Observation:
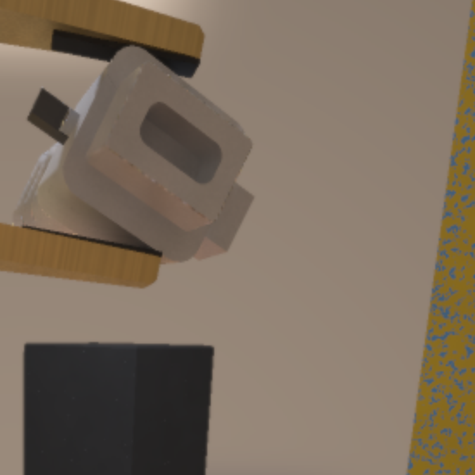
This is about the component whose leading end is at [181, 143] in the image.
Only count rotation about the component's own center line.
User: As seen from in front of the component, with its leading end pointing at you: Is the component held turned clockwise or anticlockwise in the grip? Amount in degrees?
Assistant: Clockwise, 18°

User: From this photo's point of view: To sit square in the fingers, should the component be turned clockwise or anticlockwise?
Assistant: Anticlockwise
